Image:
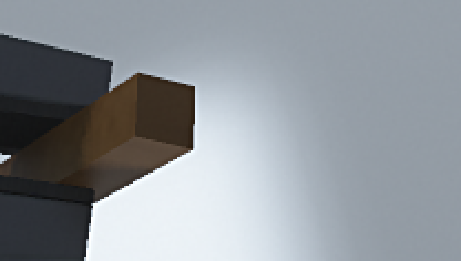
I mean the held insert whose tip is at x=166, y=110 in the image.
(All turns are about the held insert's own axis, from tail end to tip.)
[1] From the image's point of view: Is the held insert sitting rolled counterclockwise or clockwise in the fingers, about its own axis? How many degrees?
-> 4.7 degrees counterclockwise
